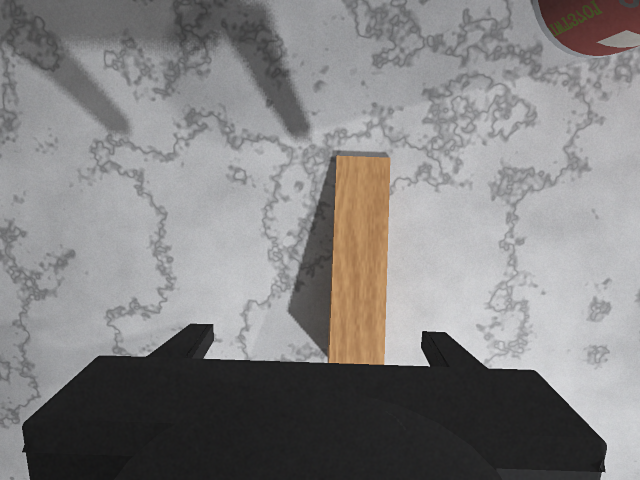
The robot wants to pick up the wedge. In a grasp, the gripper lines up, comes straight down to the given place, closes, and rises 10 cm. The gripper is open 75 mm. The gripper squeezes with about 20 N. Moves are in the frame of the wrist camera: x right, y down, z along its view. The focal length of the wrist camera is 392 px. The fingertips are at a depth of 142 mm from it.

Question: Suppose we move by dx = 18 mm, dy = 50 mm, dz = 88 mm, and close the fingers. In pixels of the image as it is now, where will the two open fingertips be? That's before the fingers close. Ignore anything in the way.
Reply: (285, 382) and (413, 386)

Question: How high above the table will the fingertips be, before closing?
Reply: 4 mm

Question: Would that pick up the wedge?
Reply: No.

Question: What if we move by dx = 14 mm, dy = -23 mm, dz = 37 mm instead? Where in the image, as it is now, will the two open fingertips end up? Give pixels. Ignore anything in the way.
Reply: (266, 261) and (431, 267)

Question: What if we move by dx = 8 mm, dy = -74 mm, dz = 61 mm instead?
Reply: (261, 160) and (406, 165)

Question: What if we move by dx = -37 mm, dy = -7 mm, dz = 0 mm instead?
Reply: (111, 312) and (318, 319)

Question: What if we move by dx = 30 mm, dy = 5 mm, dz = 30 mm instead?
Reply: (300, 328) and (472, 333)
